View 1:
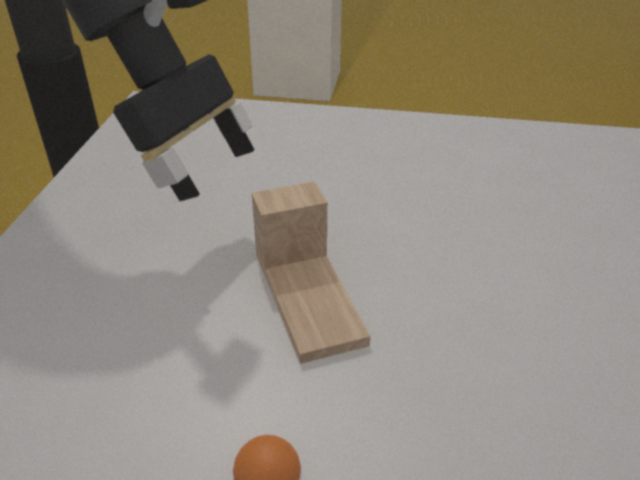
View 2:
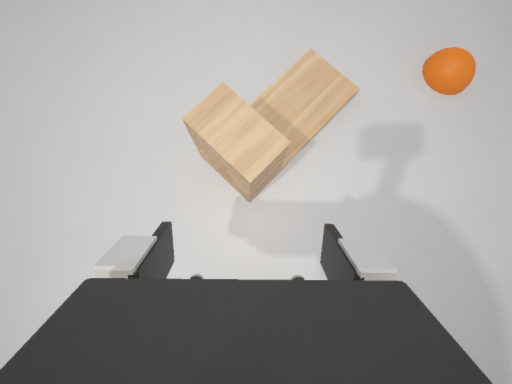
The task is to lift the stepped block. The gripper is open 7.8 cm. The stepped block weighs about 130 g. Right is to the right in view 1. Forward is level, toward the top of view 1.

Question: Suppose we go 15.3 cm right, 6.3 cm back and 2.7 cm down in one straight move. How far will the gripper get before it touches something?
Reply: All the way
